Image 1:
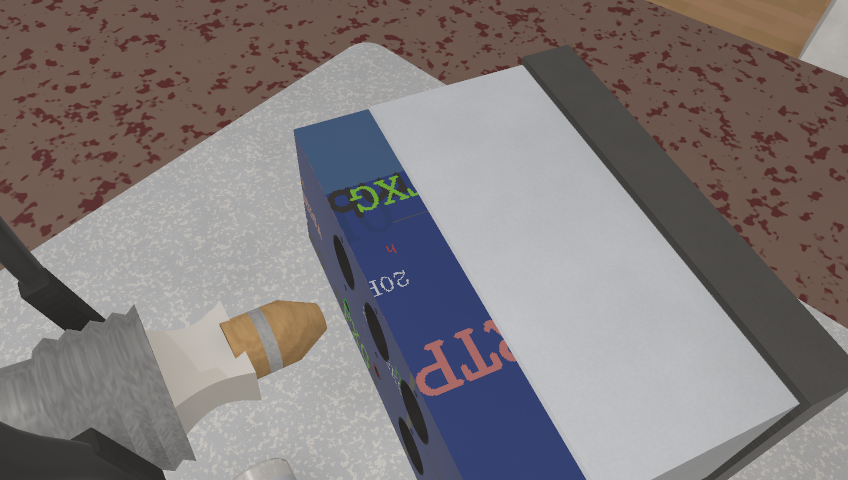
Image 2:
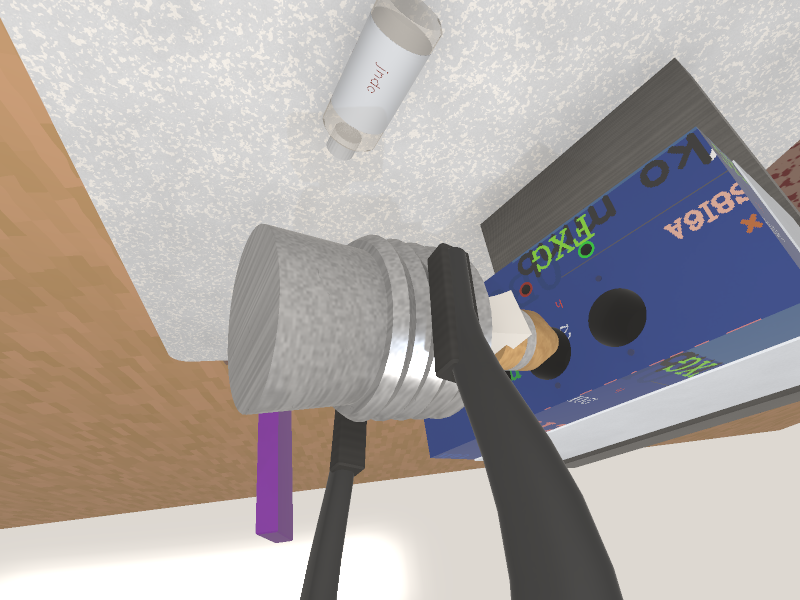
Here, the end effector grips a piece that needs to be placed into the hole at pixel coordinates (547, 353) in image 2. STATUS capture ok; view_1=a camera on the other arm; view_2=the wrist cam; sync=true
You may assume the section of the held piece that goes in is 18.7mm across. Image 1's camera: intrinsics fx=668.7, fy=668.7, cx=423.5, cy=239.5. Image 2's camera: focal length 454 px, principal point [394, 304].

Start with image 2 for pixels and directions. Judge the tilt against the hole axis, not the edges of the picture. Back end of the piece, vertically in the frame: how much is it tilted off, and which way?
6.8°, down
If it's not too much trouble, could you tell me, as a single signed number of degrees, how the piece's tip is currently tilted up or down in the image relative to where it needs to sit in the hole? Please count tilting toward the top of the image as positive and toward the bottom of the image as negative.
+6.8°
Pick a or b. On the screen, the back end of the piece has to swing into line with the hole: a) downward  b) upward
b
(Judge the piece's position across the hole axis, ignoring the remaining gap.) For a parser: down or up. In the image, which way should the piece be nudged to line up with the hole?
down
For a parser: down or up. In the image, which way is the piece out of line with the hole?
up
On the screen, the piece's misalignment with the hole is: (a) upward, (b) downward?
(a) upward
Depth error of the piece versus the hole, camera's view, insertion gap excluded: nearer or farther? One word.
nearer
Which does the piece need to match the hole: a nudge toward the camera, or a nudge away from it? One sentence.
It needs a nudge away from the camera.
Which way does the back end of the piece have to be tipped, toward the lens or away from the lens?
Toward the lens
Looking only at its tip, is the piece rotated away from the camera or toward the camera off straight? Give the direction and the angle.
Toward the camera, 2.0°
